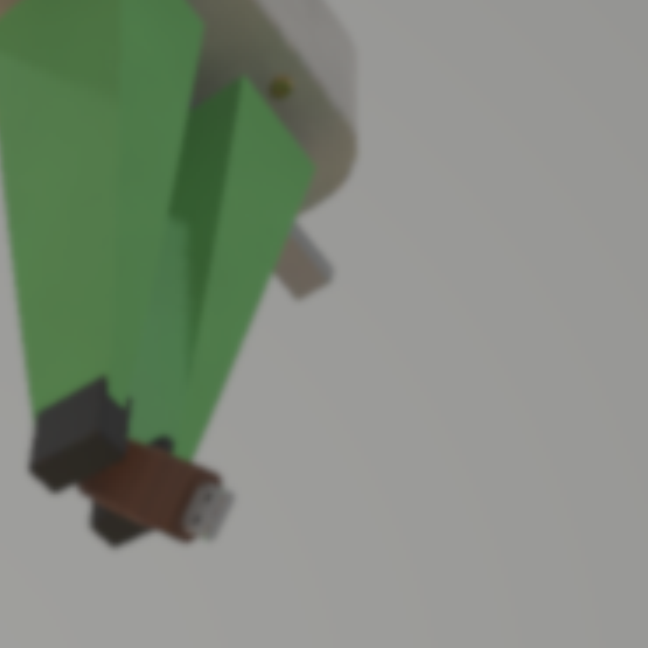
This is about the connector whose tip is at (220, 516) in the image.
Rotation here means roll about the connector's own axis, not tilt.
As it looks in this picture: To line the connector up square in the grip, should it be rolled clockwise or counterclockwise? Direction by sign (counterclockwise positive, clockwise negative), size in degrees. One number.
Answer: -15.8
